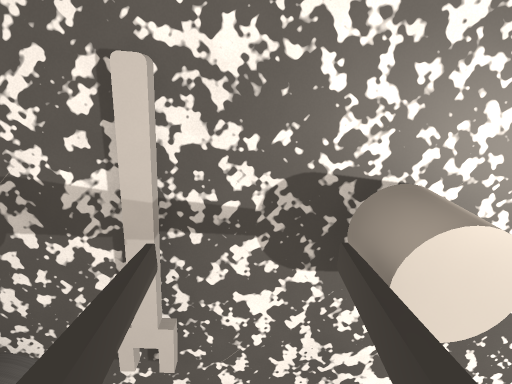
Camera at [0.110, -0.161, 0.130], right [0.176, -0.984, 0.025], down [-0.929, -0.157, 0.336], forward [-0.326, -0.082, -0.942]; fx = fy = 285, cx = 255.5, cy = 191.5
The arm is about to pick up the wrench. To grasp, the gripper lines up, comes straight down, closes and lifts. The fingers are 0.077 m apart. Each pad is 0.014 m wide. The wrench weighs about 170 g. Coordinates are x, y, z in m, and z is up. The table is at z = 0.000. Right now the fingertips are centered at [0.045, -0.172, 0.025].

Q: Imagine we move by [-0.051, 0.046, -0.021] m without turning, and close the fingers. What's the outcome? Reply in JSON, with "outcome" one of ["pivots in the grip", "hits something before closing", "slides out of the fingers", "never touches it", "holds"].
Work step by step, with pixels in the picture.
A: Open fingertips: [75, 303] and [219, 301]
Their height above the table: 0.004 m
Way in: clear.
The fingers overlap it by 0.004 m from their tips.
Width at the pads: 0.014 m
Once gripped, the pads press on it head-on.
Weight: about 170 g
Center of mass: [143, 254], 0.030 m horizontally from the middle of where it's gripped
The pads can hold that.
Answer: {"outcome": "holds"}
